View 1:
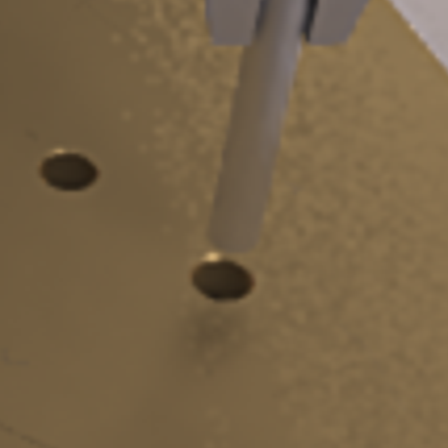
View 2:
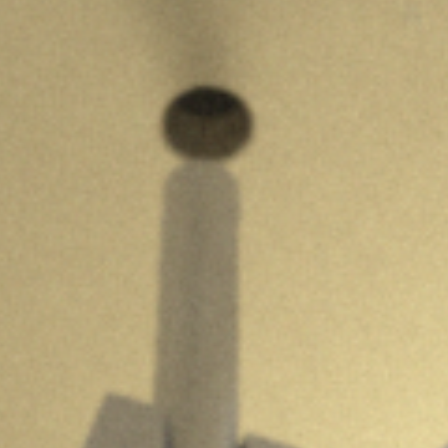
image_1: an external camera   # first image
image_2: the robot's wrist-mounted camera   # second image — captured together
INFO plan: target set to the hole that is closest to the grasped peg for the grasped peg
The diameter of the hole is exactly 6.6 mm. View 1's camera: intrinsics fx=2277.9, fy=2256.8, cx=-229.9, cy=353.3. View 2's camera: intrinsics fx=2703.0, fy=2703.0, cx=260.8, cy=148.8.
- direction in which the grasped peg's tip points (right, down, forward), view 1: [0.00, 0.68, 0.74]
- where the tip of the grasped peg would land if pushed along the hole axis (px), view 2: (202, 135)
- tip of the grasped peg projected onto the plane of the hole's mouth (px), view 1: (223, 283)
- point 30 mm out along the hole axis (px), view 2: (201, 375)
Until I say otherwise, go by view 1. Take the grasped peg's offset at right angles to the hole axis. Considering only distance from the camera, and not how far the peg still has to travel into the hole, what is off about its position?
It is too close to the camera
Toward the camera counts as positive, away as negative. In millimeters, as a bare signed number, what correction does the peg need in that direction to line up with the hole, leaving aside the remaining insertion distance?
-0.8
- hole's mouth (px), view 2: (207, 126)
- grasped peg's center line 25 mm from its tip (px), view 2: (195, 409)
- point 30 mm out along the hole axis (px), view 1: (265, 69)
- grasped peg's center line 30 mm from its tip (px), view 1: (278, 16)
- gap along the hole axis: 7.5 mm
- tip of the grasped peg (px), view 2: (201, 191)
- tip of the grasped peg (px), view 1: (233, 235)
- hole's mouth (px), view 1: (222, 277)
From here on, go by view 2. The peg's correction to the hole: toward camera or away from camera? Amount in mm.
Toward camera, 0.8 mm.
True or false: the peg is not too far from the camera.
False
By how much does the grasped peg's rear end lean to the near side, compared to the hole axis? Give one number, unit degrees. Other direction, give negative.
0
